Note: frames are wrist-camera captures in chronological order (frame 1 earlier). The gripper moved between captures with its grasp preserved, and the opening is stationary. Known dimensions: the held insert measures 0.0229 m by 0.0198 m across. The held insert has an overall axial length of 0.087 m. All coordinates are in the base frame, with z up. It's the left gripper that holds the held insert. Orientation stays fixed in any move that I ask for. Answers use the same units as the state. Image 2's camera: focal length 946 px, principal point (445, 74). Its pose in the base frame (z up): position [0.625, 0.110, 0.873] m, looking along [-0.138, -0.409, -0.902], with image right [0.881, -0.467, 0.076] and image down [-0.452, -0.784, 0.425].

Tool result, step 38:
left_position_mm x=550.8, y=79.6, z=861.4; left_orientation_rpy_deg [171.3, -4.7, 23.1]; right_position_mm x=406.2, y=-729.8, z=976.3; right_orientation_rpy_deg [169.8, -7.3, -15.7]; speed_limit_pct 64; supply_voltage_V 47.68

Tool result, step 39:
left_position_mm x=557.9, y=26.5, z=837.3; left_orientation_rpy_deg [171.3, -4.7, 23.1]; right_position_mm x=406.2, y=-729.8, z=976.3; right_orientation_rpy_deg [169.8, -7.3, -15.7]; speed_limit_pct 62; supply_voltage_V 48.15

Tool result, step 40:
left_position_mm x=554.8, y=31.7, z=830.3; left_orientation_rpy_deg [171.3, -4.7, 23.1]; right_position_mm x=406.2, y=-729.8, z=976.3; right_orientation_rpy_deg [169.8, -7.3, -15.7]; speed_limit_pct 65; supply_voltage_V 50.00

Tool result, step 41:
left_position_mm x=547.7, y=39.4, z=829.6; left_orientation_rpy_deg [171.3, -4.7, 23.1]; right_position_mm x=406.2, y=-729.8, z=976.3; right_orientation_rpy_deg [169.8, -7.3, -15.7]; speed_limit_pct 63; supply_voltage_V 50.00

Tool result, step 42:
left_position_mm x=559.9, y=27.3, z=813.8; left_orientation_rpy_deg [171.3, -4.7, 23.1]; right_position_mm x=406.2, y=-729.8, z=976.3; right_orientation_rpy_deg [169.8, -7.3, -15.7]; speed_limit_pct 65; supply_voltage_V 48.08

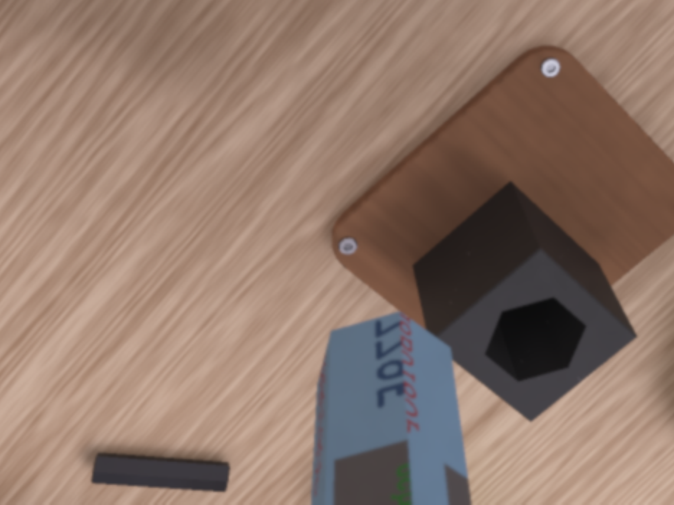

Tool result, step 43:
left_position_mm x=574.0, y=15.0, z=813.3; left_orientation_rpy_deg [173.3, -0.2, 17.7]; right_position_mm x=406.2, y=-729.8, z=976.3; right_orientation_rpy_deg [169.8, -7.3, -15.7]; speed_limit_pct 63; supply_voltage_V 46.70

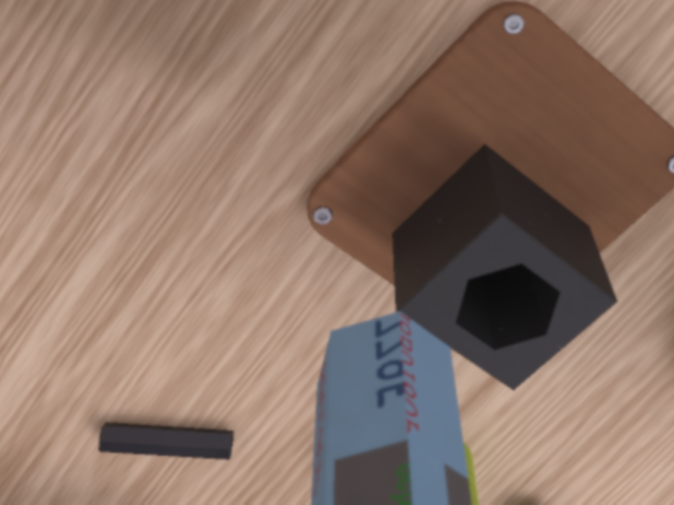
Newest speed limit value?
63%
